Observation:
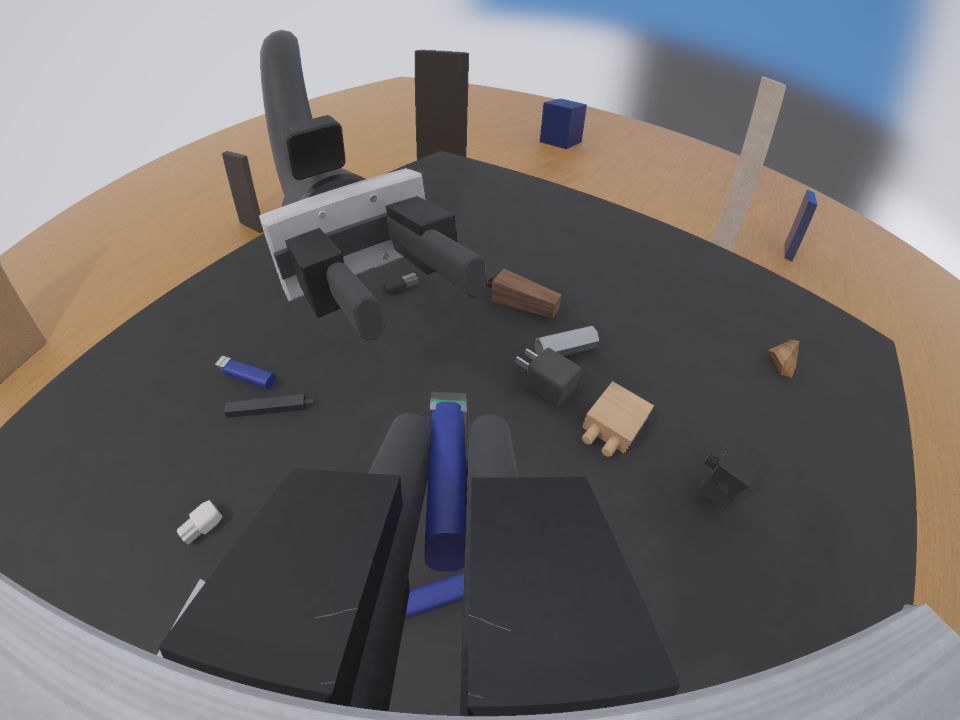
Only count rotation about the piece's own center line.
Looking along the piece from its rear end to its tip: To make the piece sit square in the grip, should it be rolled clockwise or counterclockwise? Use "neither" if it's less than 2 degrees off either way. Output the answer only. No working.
Counterclockwise
